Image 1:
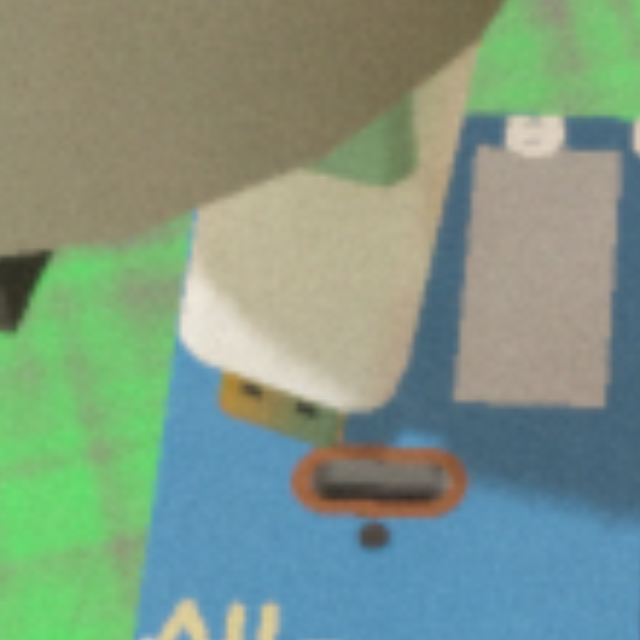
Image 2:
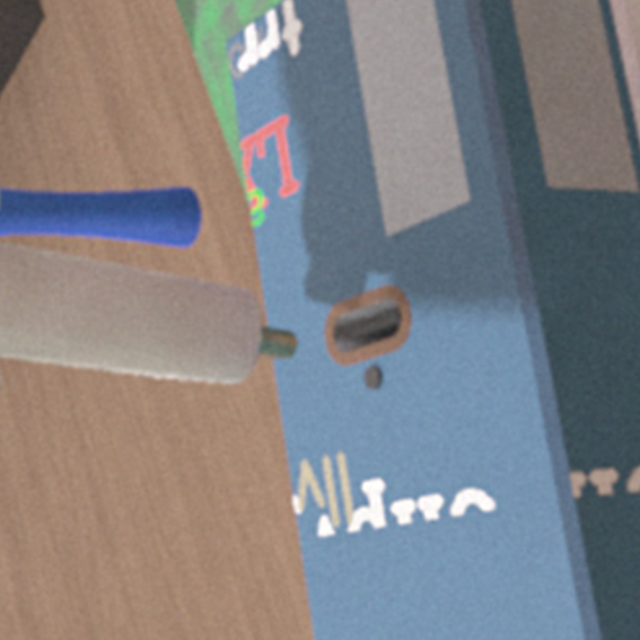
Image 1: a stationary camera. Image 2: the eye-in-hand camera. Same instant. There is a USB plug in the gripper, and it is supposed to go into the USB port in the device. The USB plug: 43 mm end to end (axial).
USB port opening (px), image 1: [379, 481]
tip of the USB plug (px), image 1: [279, 420]
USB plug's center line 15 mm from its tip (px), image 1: [310, 259]
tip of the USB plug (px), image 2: [264, 343]
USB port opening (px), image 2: [366, 326]
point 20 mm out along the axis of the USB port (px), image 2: [165, 329]
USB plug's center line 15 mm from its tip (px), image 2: [131, 322]
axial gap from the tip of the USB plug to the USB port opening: 6.4 mm
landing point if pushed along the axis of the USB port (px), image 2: [324, 342]
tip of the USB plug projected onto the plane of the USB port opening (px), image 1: [287, 480]
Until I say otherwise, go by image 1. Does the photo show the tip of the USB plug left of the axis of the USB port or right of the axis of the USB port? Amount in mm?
5.9 mm left
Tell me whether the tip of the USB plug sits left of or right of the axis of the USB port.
left
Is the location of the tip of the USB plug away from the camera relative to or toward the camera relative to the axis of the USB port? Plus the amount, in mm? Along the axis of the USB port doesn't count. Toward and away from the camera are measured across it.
0.9 mm away
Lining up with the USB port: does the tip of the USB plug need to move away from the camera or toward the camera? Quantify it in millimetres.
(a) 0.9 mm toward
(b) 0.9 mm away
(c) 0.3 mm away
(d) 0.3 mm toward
a
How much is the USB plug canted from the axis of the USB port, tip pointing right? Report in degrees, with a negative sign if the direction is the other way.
-12
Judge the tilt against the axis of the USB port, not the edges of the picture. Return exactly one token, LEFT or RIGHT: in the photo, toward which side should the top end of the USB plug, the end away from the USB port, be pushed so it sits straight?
LEFT
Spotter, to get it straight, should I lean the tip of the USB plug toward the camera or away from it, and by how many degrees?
Away from the camera, 3°
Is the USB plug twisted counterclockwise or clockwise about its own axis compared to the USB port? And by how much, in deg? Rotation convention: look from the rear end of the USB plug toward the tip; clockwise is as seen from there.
14° clockwise
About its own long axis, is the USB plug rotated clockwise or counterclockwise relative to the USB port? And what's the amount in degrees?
14° clockwise
